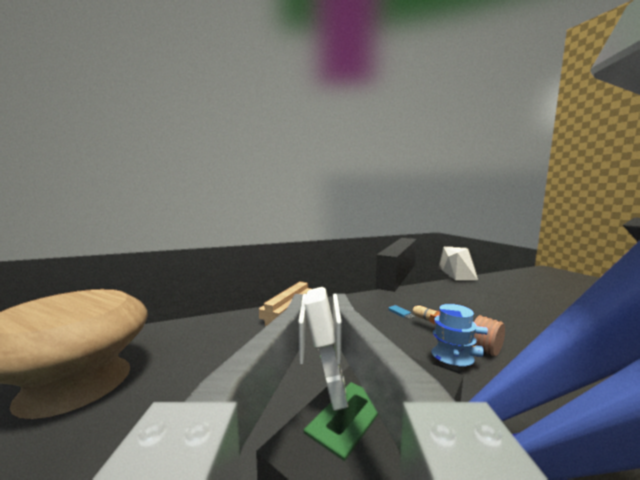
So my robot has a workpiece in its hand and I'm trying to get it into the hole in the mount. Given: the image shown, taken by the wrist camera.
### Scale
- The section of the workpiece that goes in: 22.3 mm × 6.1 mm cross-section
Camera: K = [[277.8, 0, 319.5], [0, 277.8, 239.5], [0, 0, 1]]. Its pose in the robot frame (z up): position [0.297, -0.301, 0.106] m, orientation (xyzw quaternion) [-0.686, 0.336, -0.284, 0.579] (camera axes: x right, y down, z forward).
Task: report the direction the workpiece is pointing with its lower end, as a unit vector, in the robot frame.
[0.00, -0.30, -0.95]
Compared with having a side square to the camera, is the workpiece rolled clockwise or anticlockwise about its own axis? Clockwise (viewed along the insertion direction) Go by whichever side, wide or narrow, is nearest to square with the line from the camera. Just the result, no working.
clockwise
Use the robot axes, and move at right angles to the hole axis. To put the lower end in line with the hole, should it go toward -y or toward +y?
-y
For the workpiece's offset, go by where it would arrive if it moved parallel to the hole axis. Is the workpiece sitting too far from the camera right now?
Yes
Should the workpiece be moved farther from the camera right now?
No
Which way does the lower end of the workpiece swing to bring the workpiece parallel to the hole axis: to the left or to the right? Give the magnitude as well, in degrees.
left, 15°
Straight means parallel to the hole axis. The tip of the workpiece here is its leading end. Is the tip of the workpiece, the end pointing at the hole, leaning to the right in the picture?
Yes
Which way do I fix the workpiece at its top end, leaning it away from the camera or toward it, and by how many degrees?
Toward the camera, 9°
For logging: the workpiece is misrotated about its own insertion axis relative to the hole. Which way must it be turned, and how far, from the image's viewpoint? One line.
clockwise 38 degrees
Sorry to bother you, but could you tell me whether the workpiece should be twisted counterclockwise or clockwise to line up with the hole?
Clockwise
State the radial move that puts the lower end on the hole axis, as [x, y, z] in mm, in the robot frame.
[-3.7, -6.9, 0.0]
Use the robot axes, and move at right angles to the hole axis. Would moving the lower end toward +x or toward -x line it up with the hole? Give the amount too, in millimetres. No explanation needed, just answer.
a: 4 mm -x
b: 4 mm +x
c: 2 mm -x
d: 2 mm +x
a
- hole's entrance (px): [348, 412]
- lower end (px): [339, 395]
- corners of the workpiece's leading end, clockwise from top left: [332, 385], [344, 382], [348, 406], [333, 410]
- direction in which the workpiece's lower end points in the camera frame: [0.24, 0.97, -0.02]
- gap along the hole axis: 3 mm
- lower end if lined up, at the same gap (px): [348, 407]
